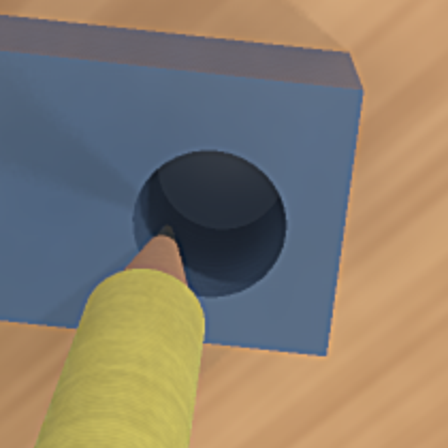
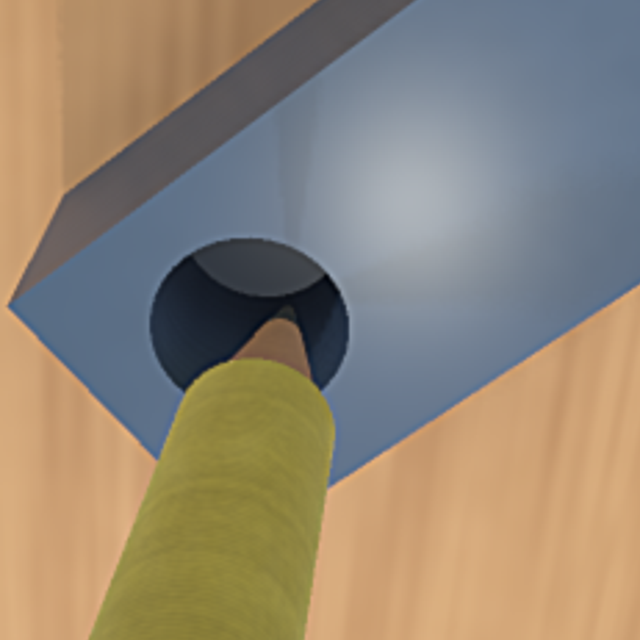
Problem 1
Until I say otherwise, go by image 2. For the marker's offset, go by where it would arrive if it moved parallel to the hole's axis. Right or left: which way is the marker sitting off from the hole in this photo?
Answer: right
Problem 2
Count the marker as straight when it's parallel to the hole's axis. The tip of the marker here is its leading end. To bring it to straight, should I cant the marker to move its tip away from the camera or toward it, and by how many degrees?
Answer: Tip toward the camera, 3°
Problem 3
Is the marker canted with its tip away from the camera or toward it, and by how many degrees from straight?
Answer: Tip away from the camera, 3°
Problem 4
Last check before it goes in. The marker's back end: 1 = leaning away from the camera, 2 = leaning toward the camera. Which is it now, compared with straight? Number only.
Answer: 2
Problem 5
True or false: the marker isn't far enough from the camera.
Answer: True
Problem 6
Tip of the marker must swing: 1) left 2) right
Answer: 1
